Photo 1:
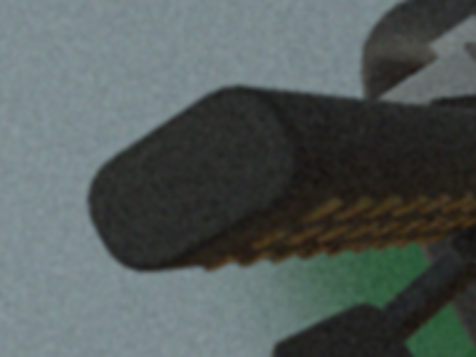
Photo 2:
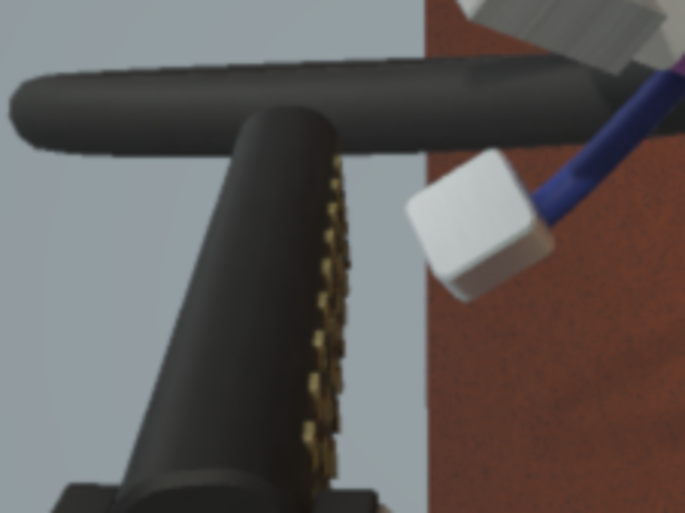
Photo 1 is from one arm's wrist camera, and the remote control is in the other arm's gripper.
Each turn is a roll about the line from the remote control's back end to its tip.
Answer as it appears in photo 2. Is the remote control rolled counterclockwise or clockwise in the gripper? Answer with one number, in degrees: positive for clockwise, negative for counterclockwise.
-3

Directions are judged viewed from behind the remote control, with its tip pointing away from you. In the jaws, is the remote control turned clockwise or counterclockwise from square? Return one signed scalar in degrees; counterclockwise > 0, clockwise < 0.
+3

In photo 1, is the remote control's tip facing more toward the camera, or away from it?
toward

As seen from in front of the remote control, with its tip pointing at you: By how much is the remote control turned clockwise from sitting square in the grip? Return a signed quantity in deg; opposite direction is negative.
+3
